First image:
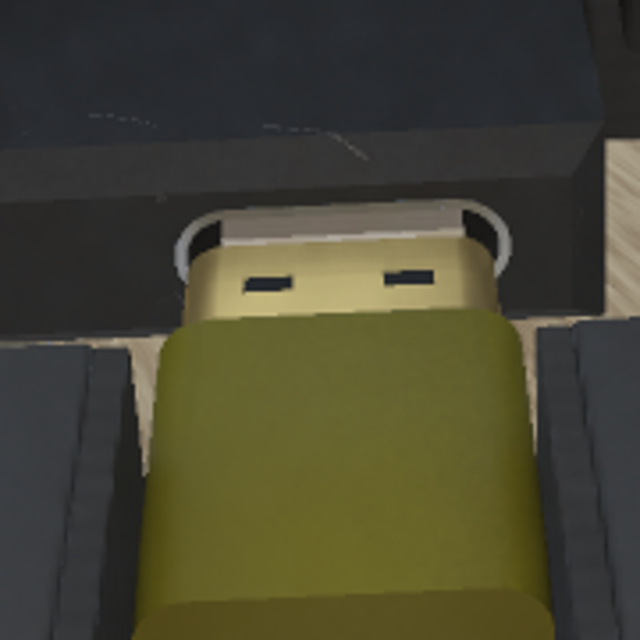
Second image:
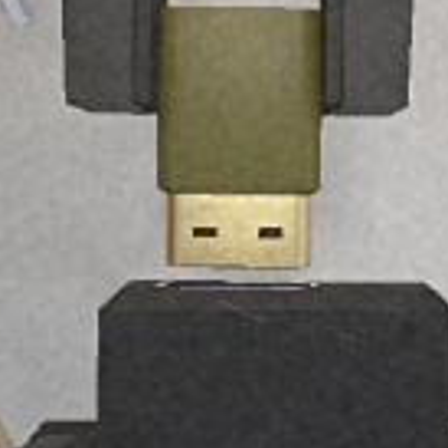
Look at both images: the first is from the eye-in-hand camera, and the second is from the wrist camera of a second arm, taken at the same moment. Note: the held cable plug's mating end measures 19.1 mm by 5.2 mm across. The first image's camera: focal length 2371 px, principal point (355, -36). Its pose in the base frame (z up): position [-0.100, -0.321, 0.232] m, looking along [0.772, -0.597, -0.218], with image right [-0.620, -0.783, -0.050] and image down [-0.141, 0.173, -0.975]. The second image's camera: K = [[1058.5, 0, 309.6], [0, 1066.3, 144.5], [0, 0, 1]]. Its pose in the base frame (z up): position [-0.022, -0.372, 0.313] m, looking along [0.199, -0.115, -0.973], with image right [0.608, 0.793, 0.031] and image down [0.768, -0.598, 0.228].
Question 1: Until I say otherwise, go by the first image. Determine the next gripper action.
It's lined up and straight, so push it straight in.
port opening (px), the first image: (343, 252)
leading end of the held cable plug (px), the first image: (340, 273)
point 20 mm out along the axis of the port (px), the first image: (345, 457)
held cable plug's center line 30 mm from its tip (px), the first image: (343, 615)
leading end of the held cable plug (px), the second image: (238, 266)
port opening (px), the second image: (236, 284)
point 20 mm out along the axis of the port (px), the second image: (238, 130)
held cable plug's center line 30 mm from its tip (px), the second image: (240, 34)
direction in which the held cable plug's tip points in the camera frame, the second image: [-0.01, 1.00, -0.03]
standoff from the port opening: 2 mm
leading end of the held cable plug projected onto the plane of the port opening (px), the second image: (238, 284)
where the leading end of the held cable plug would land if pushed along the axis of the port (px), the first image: (340, 251)
